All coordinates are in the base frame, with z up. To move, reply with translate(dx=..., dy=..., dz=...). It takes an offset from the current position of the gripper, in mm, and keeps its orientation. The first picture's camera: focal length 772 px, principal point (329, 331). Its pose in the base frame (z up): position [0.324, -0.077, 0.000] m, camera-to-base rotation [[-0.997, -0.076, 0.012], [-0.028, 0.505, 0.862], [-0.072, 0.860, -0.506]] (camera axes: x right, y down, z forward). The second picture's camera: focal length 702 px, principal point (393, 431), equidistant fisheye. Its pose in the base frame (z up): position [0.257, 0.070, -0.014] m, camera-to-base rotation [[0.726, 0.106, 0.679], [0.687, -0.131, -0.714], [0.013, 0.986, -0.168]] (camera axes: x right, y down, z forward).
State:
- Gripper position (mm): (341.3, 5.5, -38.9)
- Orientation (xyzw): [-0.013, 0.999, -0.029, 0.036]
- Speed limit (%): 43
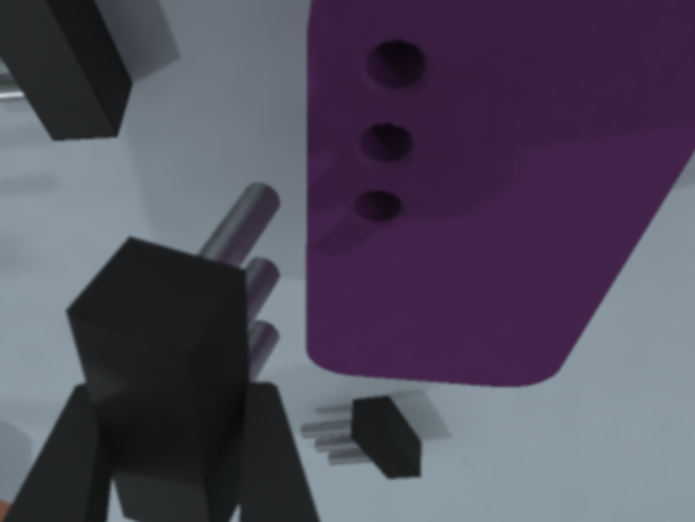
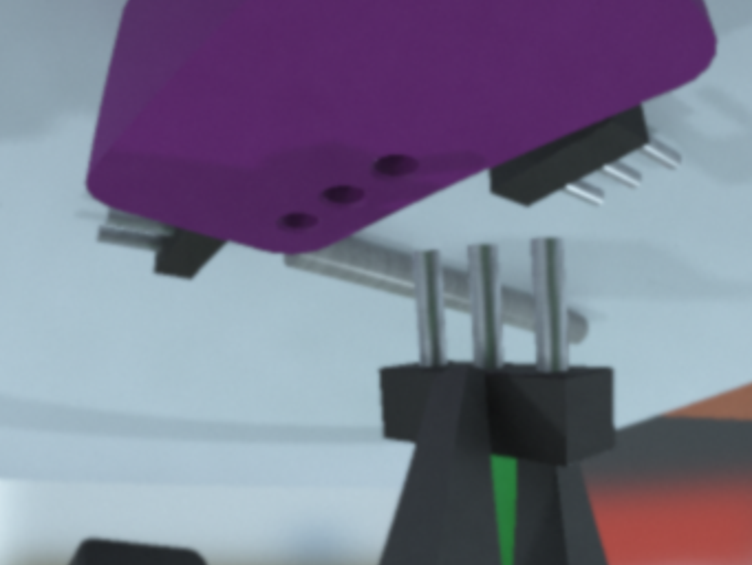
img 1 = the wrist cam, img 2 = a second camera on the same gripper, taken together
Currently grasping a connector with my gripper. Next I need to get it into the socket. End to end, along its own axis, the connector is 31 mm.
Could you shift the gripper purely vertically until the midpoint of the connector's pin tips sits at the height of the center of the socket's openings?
translate(dx=0.0, dy=0.0, dz=-9.0)
